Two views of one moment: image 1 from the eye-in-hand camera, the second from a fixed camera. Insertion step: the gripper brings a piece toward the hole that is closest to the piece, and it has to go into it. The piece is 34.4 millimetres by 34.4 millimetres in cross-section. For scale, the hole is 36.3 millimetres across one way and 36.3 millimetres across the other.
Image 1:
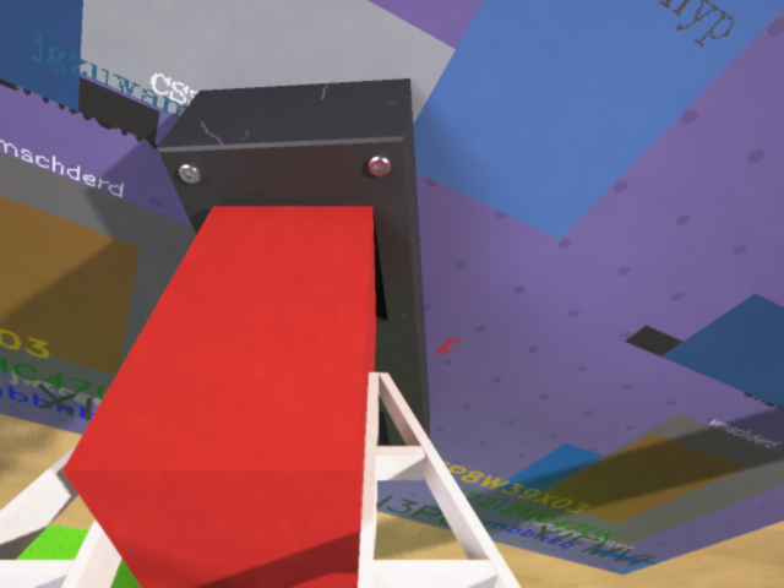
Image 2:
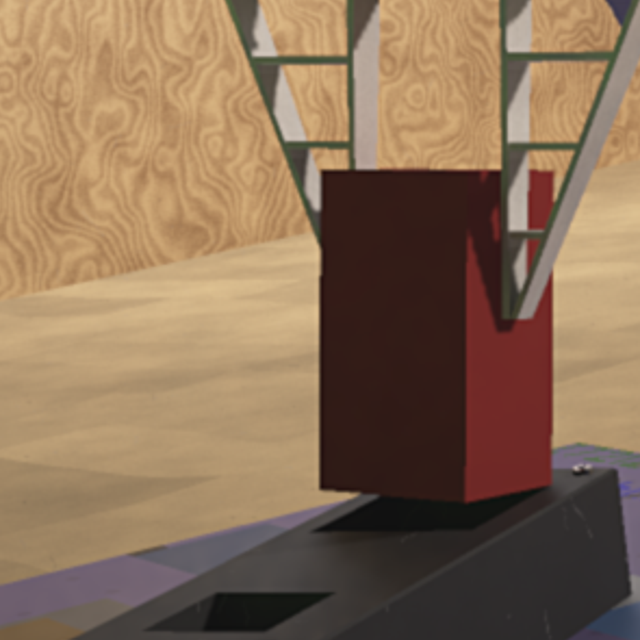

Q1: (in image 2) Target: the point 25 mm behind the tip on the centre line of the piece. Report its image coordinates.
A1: (437, 364)
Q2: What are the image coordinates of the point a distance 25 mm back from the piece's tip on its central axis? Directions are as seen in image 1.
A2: (284, 344)
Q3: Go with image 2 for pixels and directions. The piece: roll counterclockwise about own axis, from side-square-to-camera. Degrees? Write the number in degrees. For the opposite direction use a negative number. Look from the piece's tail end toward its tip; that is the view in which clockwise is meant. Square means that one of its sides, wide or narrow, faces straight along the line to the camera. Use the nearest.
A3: -32
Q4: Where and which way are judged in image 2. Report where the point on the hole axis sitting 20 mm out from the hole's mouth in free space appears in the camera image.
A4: (419, 411)
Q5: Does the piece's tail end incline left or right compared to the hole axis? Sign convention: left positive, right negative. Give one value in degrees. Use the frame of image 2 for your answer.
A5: -7
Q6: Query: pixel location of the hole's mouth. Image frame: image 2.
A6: (431, 509)
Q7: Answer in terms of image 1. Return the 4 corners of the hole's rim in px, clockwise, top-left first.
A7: (213, 215), (373, 210), (388, 321), (257, 322)
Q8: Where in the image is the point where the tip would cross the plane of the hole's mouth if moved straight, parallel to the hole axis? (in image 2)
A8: (438, 504)
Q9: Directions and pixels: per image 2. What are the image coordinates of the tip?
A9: (436, 487)
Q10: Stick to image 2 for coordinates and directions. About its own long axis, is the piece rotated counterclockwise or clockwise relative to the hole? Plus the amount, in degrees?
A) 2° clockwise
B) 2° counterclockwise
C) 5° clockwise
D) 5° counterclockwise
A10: C
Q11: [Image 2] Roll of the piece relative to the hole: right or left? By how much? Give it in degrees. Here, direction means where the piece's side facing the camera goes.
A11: 5° left
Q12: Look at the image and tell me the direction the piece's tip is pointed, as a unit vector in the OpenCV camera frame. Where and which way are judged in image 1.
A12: [0.00, -0.61, 0.79]
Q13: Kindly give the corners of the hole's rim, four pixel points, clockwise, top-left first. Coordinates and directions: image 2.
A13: (308, 532), (393, 489), (549, 486), (471, 530)
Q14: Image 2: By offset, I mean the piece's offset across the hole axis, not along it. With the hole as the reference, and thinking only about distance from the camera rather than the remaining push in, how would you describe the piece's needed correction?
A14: Closer to the camera
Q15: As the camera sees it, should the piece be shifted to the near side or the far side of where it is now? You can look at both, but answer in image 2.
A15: the near side
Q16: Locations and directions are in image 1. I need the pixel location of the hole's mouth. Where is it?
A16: (308, 273)
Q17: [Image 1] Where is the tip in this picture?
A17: (301, 271)
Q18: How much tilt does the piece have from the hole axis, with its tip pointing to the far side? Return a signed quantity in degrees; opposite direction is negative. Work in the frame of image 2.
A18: -5
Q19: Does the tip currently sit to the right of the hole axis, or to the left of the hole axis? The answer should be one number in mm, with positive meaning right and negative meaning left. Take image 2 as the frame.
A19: 1.7
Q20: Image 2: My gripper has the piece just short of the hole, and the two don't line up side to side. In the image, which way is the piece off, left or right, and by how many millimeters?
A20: Right, 1.7 mm
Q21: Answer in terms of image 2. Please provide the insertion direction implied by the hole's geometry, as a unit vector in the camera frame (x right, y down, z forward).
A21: [0.12, 0.99, 0.11]
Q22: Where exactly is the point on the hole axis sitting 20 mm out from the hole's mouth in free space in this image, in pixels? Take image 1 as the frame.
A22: (292, 335)
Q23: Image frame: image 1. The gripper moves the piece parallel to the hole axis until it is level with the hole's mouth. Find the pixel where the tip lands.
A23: (304, 261)
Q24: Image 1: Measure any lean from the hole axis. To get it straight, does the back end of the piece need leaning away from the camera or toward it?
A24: Away from the camera
